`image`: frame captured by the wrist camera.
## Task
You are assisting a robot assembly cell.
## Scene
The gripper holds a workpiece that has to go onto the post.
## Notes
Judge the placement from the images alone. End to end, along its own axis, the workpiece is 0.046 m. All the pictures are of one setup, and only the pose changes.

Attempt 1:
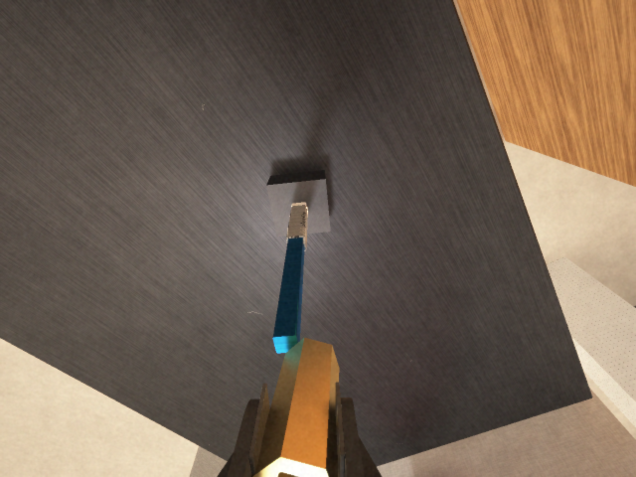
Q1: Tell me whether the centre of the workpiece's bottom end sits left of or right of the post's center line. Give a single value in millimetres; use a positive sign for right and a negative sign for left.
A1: +11

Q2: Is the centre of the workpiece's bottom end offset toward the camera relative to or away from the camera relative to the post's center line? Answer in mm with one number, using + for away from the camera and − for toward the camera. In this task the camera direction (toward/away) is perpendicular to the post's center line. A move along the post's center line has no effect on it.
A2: +5
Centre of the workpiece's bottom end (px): (312, 359)
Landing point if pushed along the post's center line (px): (312, 354)

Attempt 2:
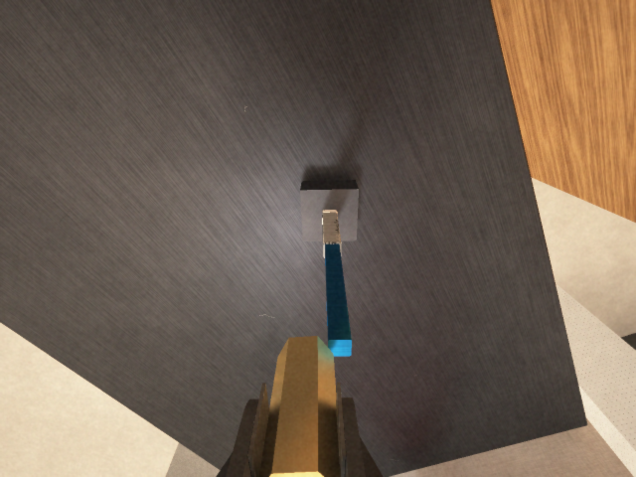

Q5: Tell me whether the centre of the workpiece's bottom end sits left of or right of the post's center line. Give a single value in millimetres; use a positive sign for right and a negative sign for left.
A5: -14

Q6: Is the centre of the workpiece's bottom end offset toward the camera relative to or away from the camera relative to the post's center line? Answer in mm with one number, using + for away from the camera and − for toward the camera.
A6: +1
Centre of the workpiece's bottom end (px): (305, 354)
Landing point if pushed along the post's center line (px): (305, 350)

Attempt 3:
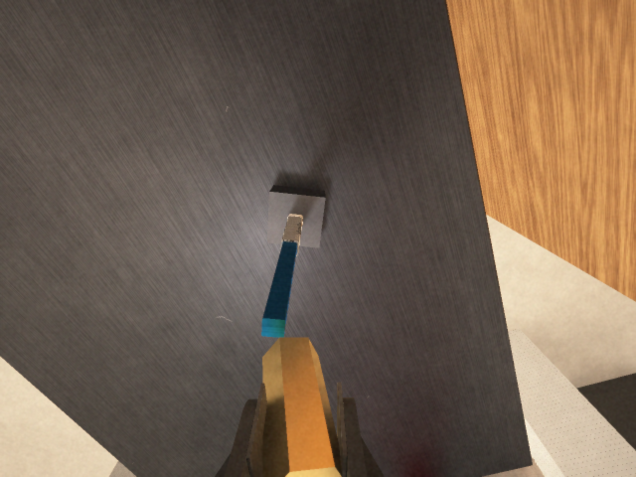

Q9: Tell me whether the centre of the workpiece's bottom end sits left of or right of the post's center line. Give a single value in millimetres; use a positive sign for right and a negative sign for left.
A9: +9

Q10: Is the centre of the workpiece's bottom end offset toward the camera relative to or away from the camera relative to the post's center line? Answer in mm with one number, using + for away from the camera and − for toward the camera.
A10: +6
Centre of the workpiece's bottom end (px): (291, 355)
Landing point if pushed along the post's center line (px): (292, 341)

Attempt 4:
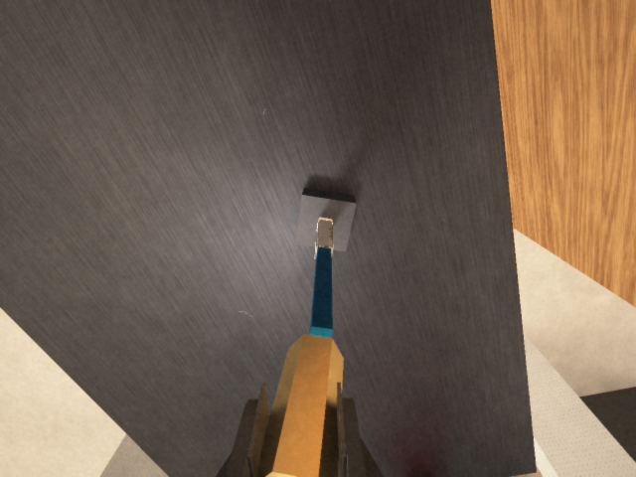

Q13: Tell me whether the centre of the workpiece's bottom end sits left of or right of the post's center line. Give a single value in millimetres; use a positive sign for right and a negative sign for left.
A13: -2

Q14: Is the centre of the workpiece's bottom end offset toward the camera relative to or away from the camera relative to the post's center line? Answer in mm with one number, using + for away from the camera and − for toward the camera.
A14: -1
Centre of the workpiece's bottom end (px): (315, 353)
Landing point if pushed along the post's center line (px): (316, 333)

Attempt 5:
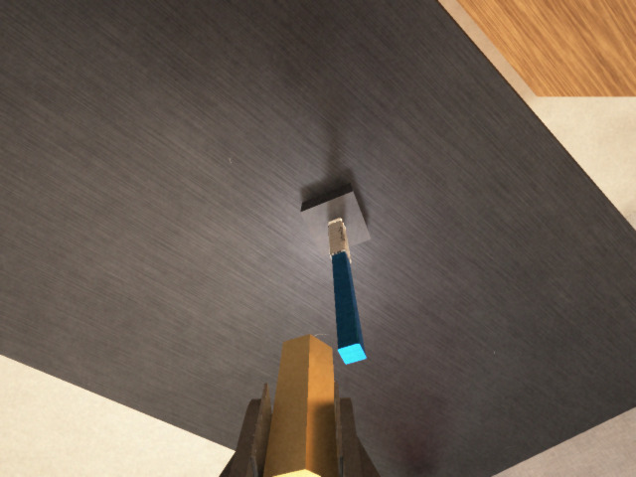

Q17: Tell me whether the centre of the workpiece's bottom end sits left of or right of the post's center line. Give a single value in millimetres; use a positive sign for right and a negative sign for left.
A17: -19

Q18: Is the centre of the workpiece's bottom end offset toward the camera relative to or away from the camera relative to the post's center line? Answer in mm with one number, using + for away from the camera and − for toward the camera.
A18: -4
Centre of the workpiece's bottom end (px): (305, 354)
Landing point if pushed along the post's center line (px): (306, 347)

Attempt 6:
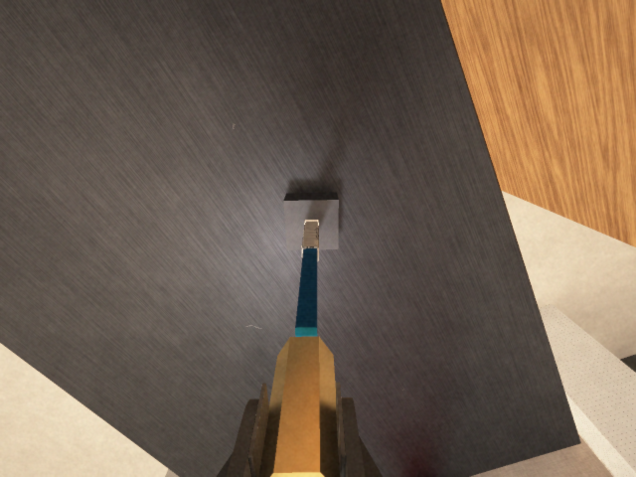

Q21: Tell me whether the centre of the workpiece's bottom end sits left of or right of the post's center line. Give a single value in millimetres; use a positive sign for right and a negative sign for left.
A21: 0

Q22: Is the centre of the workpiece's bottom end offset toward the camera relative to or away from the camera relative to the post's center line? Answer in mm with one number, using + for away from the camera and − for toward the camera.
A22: 0
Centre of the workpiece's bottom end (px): (305, 354)
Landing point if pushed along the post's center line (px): (306, 336)

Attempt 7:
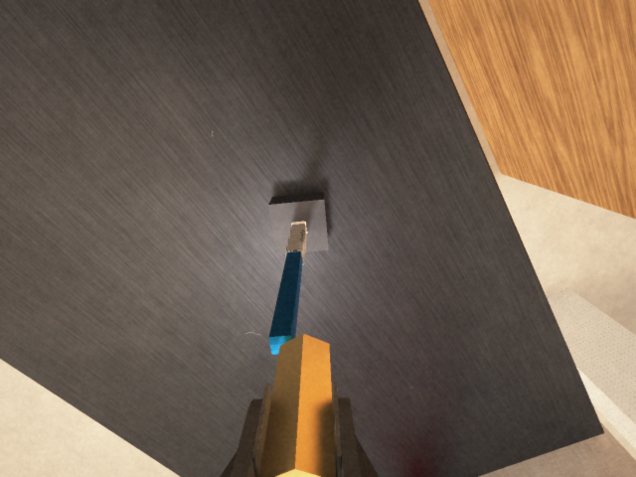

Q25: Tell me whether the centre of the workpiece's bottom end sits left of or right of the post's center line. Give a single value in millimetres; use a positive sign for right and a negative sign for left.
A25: +10
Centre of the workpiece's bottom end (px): (305, 354)
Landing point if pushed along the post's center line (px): (305, 345)

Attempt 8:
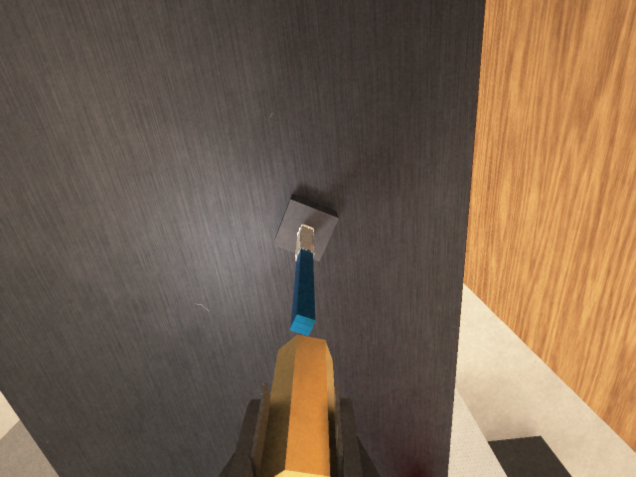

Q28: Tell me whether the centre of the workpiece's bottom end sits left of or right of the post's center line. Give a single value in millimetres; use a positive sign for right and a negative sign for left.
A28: +2

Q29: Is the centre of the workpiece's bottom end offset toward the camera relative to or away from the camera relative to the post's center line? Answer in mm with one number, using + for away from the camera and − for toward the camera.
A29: -1
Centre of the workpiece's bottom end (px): (305, 354)
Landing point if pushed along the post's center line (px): (306, 324)
